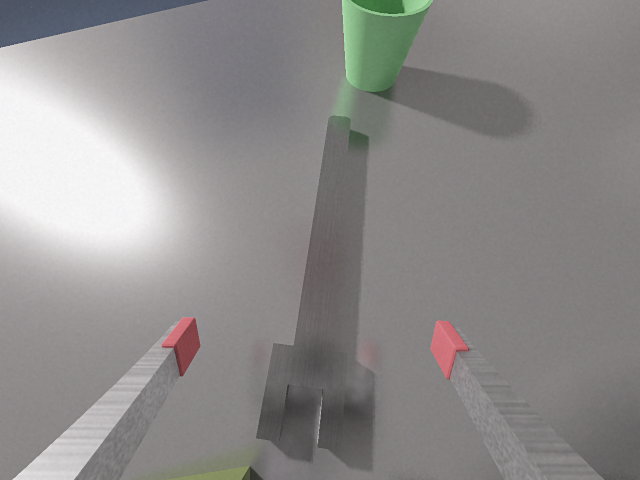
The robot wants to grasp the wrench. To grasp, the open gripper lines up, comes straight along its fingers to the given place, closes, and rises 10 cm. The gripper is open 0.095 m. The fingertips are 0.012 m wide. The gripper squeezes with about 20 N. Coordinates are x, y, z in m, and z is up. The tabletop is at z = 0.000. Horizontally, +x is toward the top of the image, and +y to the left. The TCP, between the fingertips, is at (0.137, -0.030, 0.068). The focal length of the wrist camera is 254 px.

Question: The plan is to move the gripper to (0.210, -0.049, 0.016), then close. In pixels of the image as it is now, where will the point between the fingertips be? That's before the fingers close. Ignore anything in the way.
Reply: (342, 229)

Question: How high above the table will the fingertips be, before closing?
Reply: 0.016 m

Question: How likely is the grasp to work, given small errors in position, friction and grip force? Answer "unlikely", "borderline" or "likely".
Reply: borderline
